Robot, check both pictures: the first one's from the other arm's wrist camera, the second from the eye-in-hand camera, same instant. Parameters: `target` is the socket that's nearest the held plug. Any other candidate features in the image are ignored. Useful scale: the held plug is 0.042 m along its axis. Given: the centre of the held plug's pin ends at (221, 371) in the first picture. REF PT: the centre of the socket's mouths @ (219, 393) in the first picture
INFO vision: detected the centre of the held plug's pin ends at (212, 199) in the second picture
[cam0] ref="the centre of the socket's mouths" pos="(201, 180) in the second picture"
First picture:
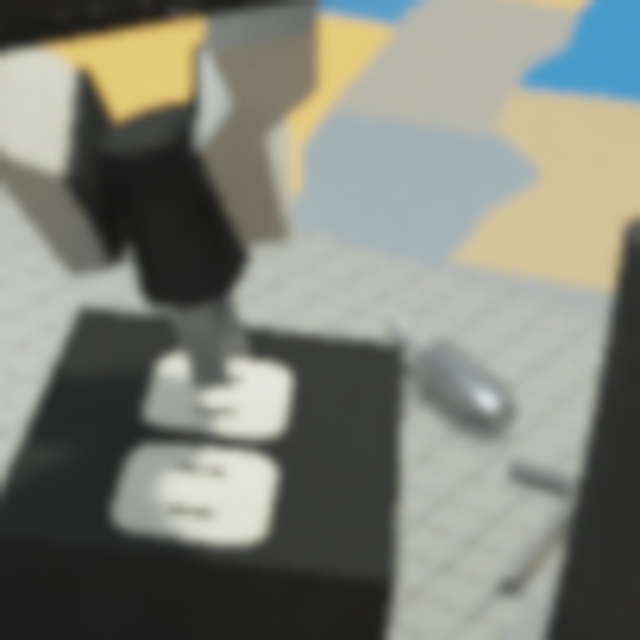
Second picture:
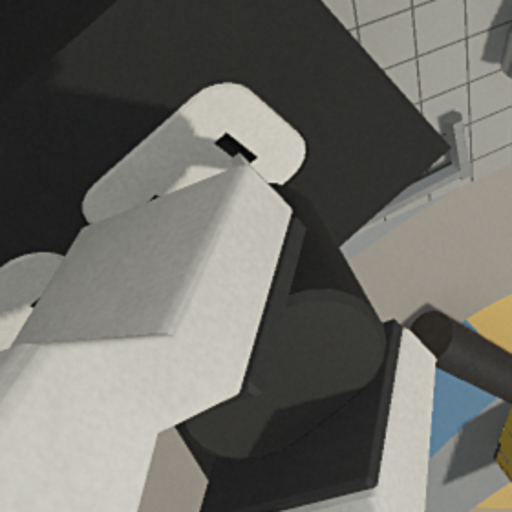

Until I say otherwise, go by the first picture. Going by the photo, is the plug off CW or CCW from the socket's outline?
It's off 4° CW.
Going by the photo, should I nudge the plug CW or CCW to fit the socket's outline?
Nudge it 4° CCW.
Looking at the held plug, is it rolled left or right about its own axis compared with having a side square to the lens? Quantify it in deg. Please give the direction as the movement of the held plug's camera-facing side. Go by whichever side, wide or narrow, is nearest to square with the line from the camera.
Can't tell exactly from this view: probably between 34° left and 1° left. I'd look again from closer, or from another side.
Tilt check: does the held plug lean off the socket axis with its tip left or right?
Right
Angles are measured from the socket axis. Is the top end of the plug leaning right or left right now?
Left
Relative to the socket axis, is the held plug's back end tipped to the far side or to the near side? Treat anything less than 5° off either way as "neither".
neither
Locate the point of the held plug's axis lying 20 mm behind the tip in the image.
(191, 258)
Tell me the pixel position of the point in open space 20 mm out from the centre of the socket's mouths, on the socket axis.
(230, 279)
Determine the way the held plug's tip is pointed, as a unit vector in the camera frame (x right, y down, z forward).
[0.21, 0.90, 0.38]
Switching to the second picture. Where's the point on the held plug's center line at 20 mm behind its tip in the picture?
(242, 273)
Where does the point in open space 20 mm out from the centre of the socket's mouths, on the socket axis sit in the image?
(265, 275)
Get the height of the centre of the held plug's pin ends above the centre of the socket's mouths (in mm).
4.0
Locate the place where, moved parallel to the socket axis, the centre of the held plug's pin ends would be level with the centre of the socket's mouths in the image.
(200, 182)
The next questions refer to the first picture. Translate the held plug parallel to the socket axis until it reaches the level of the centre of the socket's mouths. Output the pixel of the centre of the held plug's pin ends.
(219, 394)
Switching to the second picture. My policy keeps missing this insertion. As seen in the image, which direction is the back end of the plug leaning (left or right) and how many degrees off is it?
Left, 5 degrees
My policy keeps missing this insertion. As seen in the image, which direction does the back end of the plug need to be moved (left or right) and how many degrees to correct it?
Right, 5 degrees
